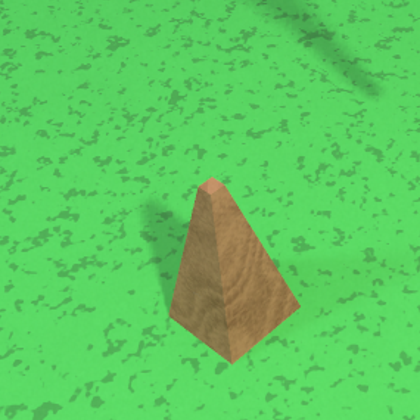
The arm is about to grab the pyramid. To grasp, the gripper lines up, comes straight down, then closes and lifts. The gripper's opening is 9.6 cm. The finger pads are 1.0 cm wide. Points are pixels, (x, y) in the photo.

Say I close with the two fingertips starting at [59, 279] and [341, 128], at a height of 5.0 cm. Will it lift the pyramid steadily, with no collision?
Yes
